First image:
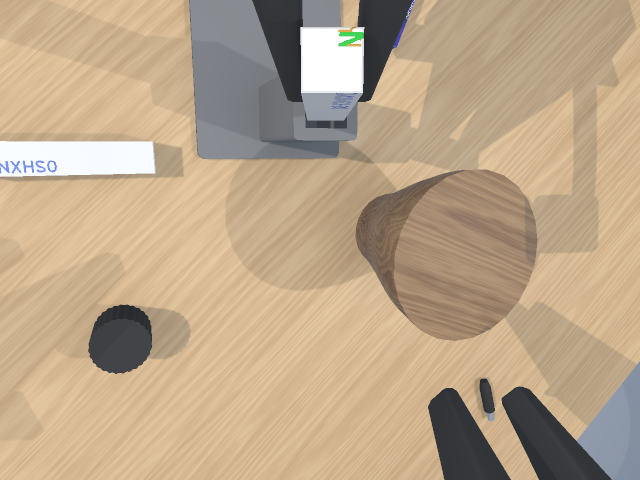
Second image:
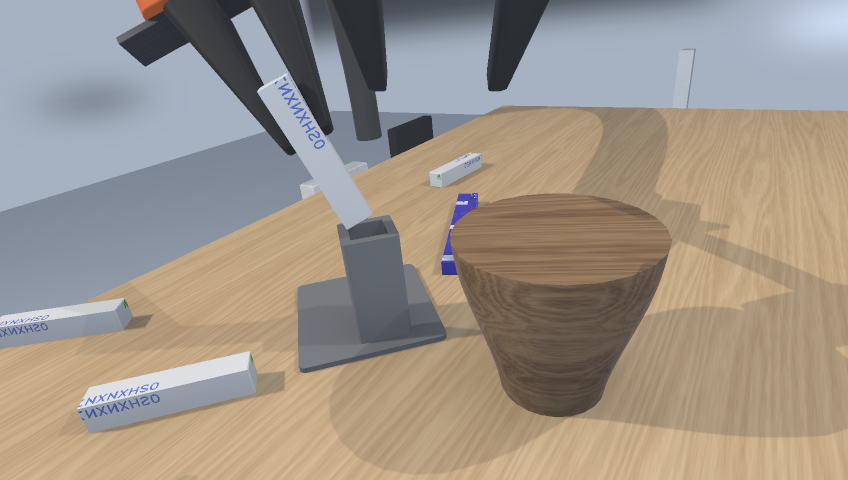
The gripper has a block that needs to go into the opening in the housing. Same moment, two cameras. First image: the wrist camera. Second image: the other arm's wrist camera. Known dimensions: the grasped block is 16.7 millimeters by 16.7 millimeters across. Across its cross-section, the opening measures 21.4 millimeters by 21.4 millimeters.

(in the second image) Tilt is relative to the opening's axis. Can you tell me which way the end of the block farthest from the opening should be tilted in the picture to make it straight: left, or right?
Right
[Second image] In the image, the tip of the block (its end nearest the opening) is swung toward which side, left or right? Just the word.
right
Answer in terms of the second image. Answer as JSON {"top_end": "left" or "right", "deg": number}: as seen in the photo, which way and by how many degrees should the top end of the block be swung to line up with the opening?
{"top_end": "right", "deg": 21}
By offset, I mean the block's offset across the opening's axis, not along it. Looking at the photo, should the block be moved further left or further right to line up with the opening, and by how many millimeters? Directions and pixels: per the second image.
Further right, 4 mm
